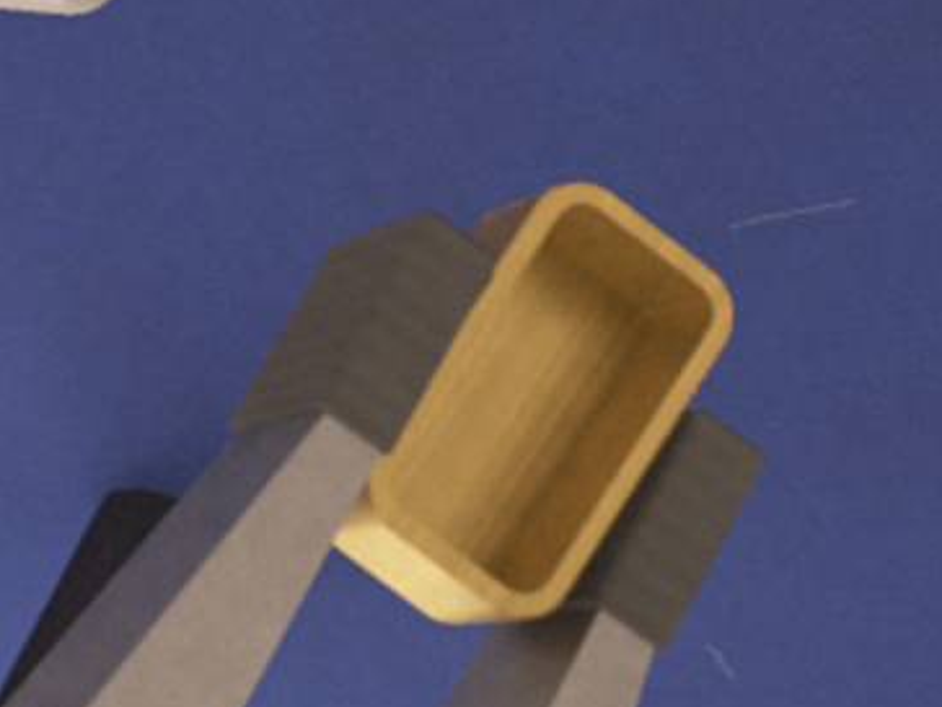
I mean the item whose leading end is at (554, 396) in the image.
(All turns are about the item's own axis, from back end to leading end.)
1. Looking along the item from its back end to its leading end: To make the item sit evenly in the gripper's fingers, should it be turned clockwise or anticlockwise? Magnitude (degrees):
3 degrees clockwise

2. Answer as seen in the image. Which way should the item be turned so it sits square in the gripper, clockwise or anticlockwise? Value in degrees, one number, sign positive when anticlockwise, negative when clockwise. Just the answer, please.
+3
